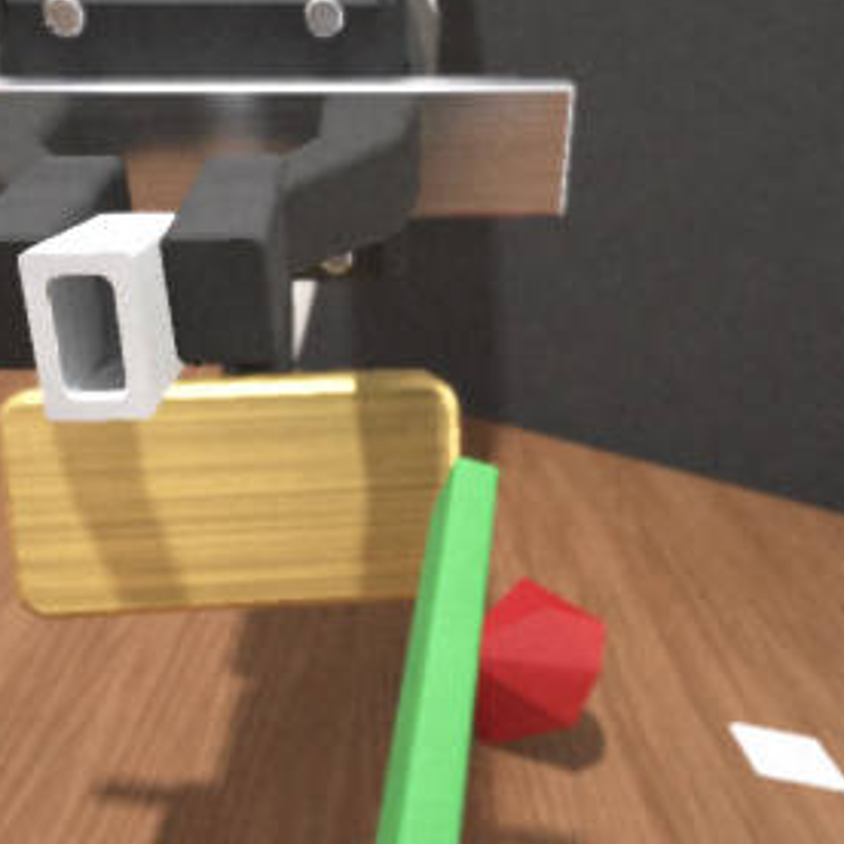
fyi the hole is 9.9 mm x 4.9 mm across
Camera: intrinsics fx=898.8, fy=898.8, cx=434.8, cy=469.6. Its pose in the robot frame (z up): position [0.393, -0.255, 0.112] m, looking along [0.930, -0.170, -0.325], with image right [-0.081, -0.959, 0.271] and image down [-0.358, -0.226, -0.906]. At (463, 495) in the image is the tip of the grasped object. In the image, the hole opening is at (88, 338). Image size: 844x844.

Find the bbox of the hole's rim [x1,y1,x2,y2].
[45, 275, 128, 399]
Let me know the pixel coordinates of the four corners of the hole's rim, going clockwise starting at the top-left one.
(45, 276), (111, 275), (128, 398), (66, 399)
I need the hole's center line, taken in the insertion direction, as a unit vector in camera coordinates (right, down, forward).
[-0.07, -0.39, 0.92]
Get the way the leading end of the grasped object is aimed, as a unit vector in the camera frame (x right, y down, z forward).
[0.12, -0.72, 0.68]
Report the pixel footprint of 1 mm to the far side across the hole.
12.1
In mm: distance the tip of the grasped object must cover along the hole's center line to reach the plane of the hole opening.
2 mm
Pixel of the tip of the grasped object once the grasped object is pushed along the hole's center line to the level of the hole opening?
(460, 485)
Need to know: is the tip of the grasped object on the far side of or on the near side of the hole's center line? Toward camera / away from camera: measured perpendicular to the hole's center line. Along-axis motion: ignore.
far side
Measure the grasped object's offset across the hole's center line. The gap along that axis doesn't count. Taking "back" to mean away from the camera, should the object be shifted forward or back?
forward
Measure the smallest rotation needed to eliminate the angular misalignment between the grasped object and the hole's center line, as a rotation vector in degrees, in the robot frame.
[0, 26, 4]
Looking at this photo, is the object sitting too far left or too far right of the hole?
It's sitting too far right.
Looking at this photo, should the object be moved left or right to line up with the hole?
It should be moved left.
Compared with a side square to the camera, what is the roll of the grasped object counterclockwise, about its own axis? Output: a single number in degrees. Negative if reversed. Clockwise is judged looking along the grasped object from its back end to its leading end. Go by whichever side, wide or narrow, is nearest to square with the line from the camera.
-11
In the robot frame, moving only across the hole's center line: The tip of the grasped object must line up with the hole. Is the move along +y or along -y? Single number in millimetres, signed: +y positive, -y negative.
32
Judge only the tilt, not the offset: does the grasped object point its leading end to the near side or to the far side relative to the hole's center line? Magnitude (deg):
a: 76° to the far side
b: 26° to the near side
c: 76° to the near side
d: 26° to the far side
b
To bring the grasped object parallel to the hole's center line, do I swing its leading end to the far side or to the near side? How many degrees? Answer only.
far side, 26°
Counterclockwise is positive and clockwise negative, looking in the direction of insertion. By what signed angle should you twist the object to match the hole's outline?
+16°
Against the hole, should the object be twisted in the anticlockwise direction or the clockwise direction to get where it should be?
anticlockwise
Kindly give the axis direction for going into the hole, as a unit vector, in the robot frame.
[1.00, 0.00, 0.03]
